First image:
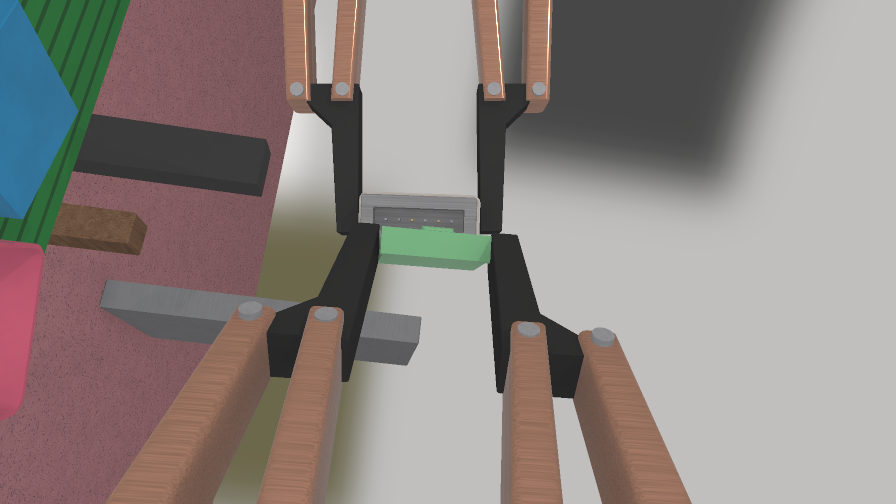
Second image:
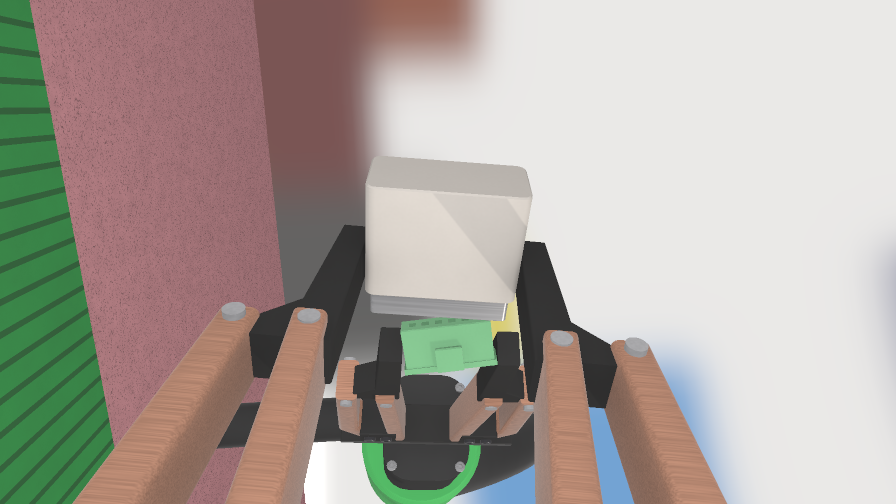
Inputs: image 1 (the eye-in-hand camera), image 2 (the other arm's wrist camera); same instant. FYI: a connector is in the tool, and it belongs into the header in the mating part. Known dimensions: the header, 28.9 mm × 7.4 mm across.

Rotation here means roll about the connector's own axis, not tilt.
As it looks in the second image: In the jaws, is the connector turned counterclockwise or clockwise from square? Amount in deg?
clockwise, 2 deg
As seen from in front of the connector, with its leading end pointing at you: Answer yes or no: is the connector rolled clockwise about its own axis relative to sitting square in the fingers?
yes
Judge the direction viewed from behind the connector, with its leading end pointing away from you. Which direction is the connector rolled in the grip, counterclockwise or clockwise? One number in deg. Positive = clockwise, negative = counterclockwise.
-2
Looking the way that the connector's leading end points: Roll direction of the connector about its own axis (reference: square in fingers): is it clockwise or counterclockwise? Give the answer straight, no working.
counterclockwise
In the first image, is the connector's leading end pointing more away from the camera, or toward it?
away
